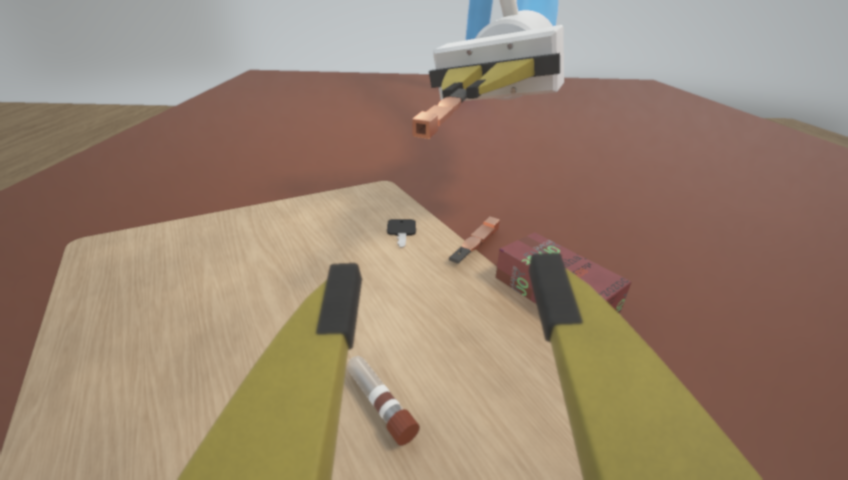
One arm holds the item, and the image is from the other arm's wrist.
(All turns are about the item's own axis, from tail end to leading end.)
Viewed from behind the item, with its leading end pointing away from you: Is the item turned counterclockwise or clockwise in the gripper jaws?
counterclockwise

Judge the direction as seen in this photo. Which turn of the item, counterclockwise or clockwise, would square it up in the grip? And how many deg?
12° counterclockwise
